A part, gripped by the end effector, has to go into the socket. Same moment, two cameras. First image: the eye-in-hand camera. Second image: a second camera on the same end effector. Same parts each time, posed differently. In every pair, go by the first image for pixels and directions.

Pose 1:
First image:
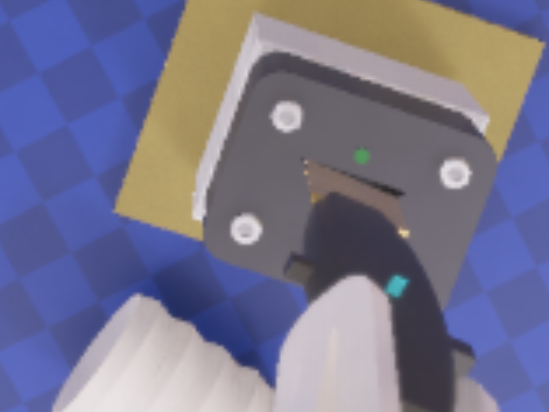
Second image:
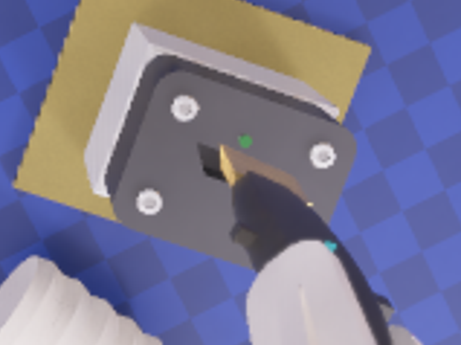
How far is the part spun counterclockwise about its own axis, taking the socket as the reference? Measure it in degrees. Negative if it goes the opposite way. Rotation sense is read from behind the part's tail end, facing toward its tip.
-6
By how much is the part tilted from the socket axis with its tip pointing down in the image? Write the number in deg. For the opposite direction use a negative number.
-9
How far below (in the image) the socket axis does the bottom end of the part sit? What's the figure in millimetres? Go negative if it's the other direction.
-6.8
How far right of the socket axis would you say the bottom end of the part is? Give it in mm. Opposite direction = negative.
-2.4
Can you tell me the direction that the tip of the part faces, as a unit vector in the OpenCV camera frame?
[-0.09, -0.30, 0.95]

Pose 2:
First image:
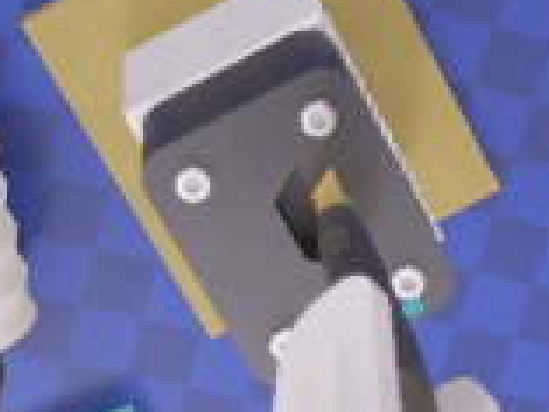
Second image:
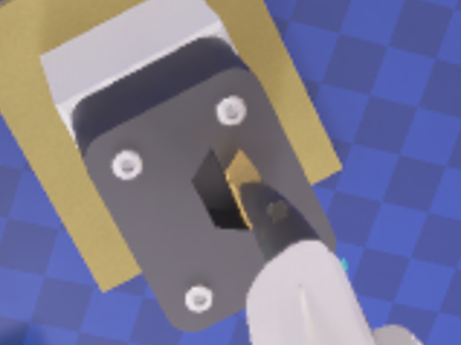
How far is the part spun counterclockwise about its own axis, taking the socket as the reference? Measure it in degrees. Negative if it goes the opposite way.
-4
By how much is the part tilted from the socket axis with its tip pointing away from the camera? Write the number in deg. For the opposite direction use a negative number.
4
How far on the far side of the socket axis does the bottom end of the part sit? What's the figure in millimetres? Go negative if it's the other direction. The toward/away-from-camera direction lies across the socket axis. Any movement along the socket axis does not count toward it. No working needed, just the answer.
-0.3
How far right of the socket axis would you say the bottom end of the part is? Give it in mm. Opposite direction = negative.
3.7
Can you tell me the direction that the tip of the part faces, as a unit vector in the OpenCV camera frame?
[-0.11, -0.21, 0.97]

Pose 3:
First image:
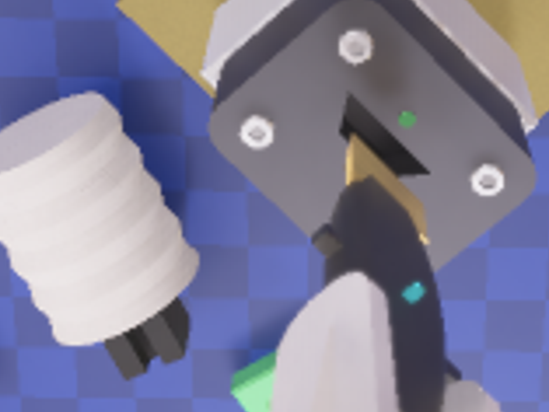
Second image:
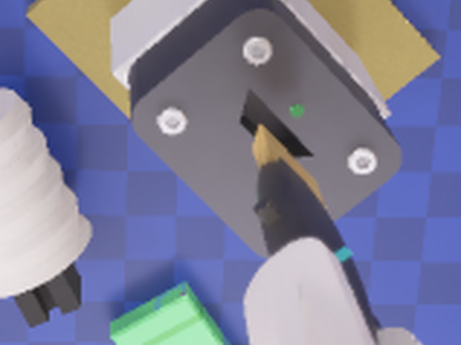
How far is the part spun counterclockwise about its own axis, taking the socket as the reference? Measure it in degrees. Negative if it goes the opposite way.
0
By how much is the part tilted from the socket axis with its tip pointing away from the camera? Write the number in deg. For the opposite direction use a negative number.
0
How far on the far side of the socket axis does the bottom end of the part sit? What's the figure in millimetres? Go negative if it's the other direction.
0.0
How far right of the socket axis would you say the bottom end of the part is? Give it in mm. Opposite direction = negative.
0.0
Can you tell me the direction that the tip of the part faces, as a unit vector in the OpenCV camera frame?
[0.02, -0.34, 0.94]
